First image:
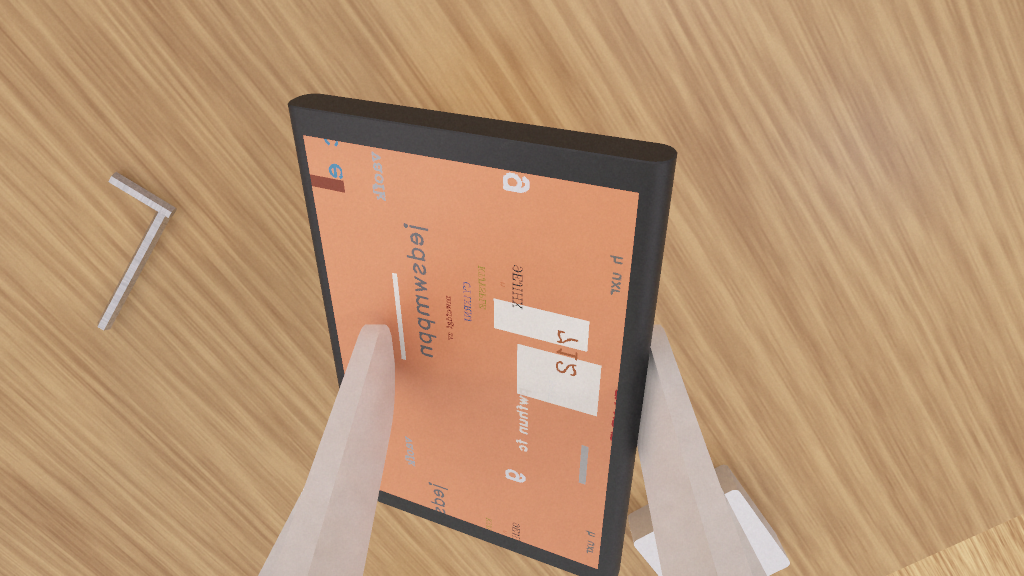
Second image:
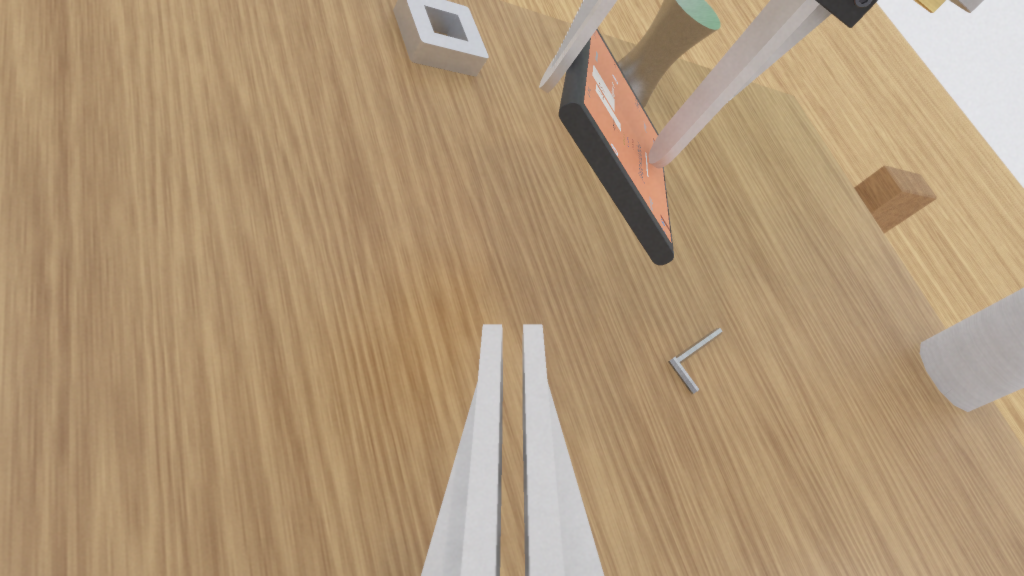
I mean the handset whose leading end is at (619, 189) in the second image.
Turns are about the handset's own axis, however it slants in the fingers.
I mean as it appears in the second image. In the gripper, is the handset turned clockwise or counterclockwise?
clockwise
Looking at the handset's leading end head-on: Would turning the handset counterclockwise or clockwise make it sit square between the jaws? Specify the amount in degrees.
counterclockwise, 23 degrees
